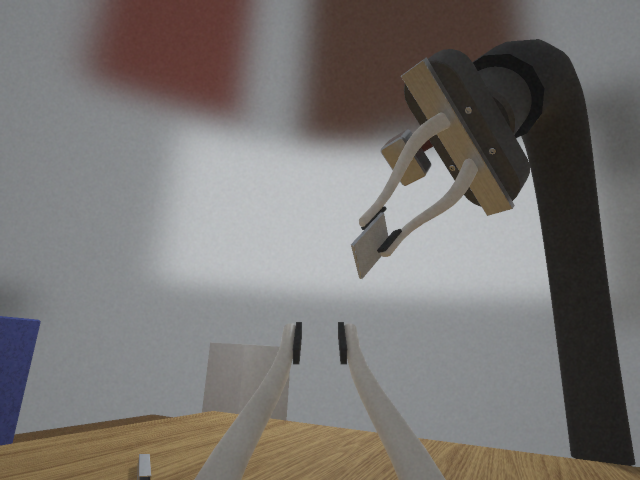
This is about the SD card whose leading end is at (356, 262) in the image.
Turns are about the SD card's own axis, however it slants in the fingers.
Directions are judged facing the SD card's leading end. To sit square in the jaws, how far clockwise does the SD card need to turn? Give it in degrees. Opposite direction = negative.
-28.3
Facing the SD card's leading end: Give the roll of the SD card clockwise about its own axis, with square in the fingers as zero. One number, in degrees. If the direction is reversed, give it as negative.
28.3
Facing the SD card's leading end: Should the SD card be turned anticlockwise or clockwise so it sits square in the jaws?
Anticlockwise
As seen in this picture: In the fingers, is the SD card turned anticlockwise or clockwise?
Clockwise
